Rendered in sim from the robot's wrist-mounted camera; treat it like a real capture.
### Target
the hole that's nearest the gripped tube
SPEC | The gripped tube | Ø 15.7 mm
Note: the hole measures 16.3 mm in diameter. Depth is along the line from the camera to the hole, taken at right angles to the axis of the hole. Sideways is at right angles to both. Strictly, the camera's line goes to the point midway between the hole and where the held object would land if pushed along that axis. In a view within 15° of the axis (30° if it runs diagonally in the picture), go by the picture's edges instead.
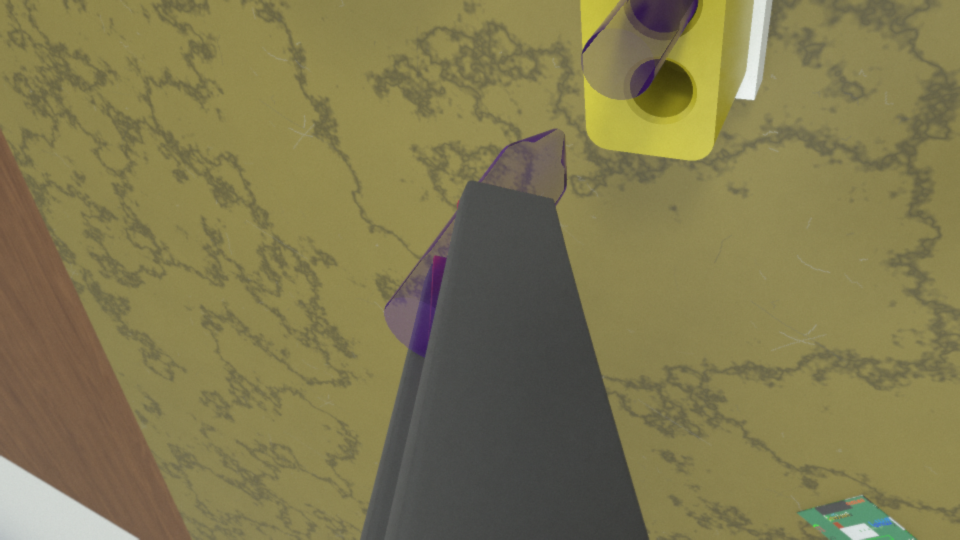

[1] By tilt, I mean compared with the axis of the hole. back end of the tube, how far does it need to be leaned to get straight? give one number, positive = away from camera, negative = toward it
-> -2.3°
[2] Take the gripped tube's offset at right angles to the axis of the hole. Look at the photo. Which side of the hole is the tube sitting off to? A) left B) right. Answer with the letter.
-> A
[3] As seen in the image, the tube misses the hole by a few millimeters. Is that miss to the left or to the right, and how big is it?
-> To the left, 14.4 mm
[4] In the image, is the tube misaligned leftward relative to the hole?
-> Yes
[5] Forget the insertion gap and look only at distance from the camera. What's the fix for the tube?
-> Move it away from the camera.
